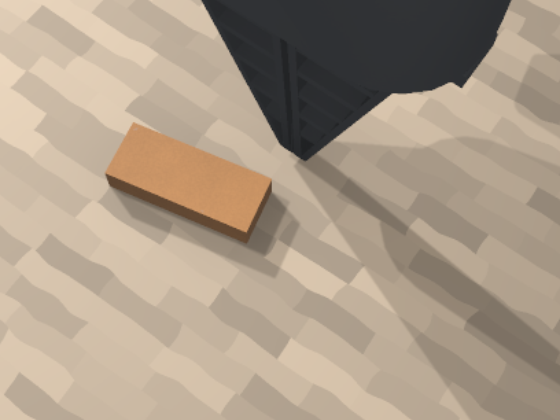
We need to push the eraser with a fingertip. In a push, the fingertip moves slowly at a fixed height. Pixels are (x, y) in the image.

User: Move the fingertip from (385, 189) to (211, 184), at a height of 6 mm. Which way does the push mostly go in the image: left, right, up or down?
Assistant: left

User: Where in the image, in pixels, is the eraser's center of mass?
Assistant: (189, 182)

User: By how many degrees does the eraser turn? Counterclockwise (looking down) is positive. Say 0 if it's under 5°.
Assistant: 0
